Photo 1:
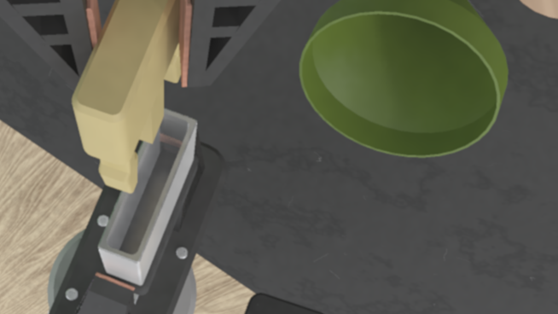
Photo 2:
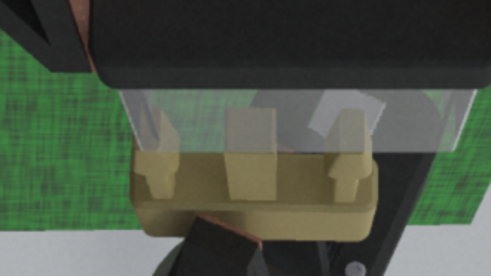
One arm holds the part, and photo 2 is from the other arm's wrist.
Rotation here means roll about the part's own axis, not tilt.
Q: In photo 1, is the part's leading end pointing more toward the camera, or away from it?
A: away
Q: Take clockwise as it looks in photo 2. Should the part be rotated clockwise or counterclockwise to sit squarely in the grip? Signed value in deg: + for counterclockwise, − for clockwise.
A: -24
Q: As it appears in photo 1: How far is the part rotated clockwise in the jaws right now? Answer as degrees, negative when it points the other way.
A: 24
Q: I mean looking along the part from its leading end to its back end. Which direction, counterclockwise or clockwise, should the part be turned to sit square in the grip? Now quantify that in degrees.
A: 24° clockwise
